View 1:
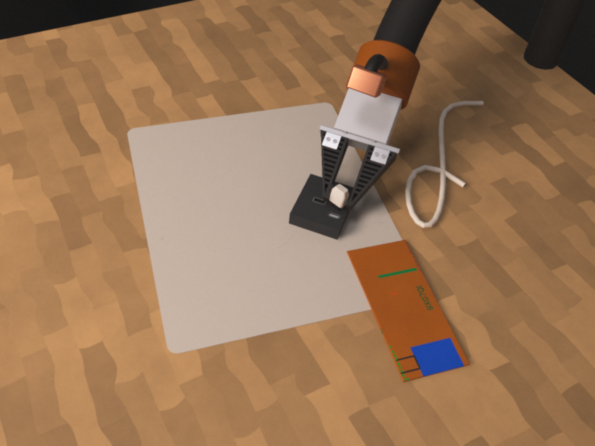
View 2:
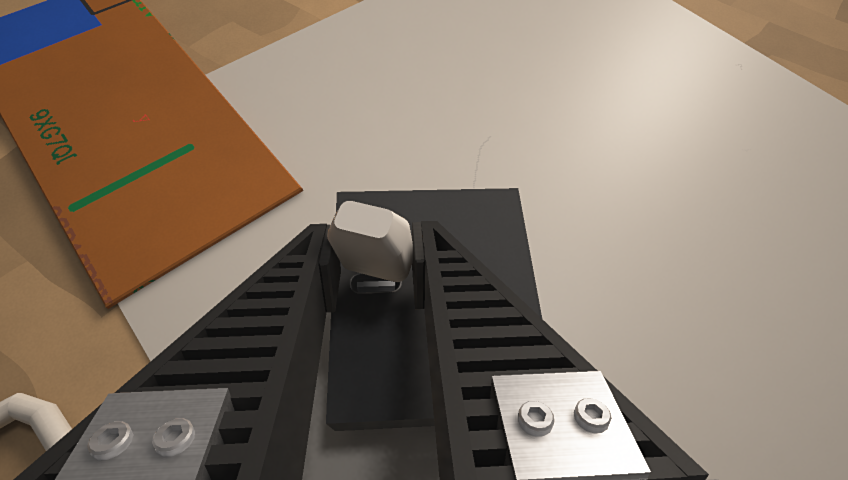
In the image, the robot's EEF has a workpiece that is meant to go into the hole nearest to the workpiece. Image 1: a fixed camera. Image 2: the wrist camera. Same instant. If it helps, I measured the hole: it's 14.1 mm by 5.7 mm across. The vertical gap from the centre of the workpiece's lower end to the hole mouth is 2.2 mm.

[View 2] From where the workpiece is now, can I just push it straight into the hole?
Not yet. Tilt the workpiece's tail end 6 deg to the right, pivoting on its lower end. Turn it 19 deg anticlockwise, as seen from its tail end. Move the workpiece 2.4 mm to the left and 2.6 mm nearer to the camera. Then slide it straight in.

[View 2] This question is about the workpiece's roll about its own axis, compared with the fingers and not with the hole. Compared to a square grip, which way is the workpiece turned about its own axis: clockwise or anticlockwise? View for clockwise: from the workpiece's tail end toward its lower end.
clockwise
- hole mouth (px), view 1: (337, 207)
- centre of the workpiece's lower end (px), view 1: (335, 206)
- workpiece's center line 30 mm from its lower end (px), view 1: (341, 188)
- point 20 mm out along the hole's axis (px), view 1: (340, 194)
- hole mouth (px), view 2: (375, 282)
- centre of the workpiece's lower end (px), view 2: (382, 270)
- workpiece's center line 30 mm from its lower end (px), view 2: (364, 219)
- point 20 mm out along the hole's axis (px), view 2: (371, 250)
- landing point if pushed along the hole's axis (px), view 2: (383, 273)
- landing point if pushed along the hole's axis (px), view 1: (335, 208)
